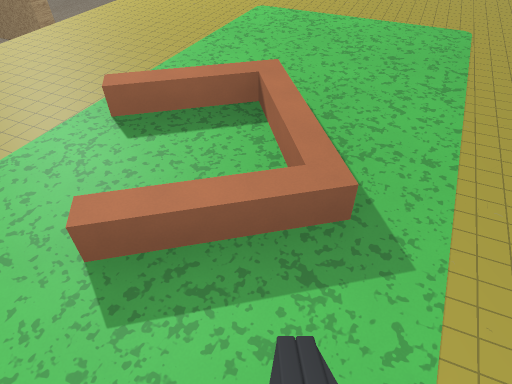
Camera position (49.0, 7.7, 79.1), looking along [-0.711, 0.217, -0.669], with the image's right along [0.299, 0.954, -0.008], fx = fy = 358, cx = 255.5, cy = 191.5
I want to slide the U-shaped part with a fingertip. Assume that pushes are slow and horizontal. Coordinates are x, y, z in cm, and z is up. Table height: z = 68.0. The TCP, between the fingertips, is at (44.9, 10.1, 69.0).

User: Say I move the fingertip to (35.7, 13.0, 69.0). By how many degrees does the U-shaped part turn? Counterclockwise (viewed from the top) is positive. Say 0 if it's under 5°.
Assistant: 10
